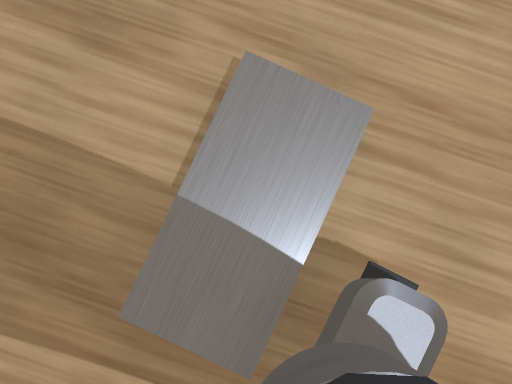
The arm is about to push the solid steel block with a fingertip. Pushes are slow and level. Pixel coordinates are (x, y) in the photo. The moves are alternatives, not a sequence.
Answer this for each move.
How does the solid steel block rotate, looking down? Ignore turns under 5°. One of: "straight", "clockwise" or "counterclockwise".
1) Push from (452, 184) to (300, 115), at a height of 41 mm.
counterclockwise
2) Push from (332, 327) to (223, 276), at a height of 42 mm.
clockwise
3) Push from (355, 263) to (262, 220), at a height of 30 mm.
straight
